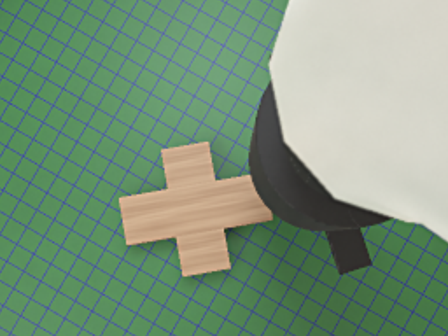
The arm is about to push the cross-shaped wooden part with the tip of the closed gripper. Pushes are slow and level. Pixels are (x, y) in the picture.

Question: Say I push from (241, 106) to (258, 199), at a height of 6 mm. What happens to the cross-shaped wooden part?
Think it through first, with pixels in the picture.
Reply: In the picture, it goes mostly down.
The center of mass is at (196, 209).
The push's line passes right of the center of mass.
Pushing down, right of the center of mass, turns it clockwise.
Answer: It slides, and turns clockwise by about 20° (seen from above).
